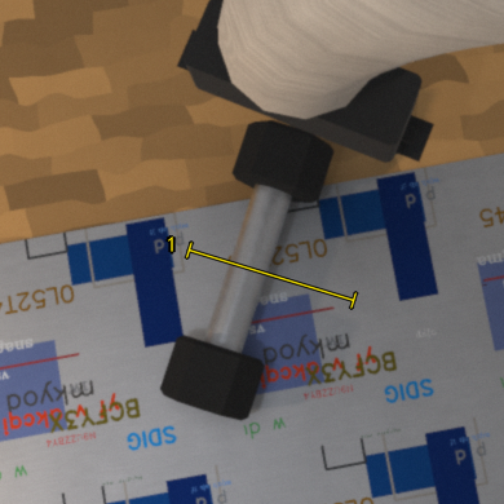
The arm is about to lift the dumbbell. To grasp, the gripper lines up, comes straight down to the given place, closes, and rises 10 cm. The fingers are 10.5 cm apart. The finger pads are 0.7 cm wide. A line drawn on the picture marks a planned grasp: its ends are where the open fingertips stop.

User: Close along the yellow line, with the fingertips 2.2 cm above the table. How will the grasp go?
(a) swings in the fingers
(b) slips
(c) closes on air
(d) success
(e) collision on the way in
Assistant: d
